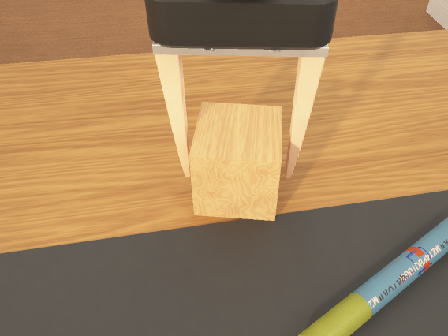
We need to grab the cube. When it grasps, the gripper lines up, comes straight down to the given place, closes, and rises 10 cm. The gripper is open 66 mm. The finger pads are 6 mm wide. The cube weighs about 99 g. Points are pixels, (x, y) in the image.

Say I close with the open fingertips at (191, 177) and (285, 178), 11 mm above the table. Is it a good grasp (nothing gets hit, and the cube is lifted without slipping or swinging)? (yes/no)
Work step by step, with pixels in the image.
Way in: clear.
The fingers overlap it by 43 mm from their tips.
Width at the pads: 55 mm
Once gripped, the pads press on it about 5° from head-on.
Weight: about 99 g
Center of mass: (238, 160), 1 mm horizontally from the middle of where it's gripped
The pads can hold that.
Answer: yes
